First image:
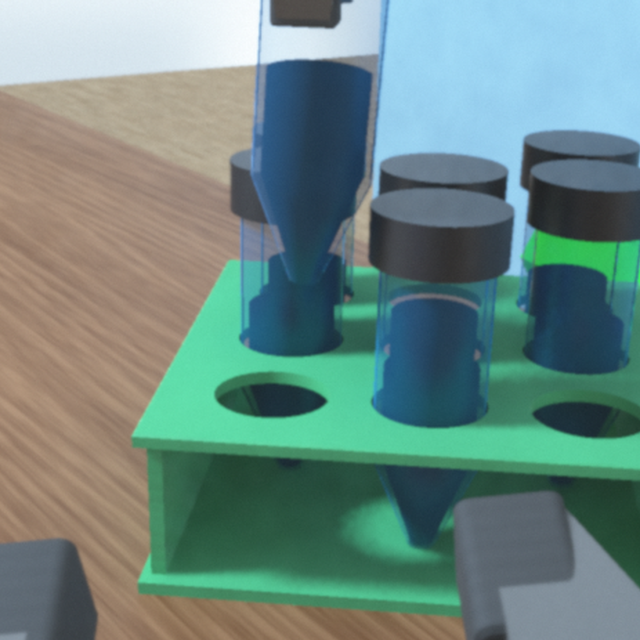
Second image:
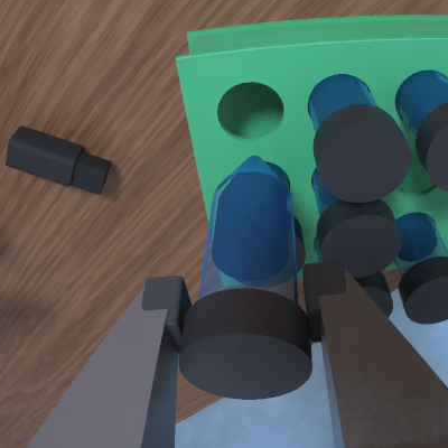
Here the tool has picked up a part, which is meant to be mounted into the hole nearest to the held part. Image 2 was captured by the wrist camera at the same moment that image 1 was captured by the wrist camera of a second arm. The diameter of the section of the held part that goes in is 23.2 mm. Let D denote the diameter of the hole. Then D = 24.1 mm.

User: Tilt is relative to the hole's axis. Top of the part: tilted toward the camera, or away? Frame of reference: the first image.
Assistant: Toward
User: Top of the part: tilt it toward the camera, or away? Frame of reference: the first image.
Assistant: Away
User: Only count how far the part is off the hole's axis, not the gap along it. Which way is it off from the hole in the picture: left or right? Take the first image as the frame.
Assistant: Right
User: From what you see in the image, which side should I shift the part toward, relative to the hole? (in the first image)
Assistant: The left
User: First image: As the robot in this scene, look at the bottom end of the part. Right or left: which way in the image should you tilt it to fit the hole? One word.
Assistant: right
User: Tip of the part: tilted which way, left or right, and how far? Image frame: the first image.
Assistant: 3° to the left
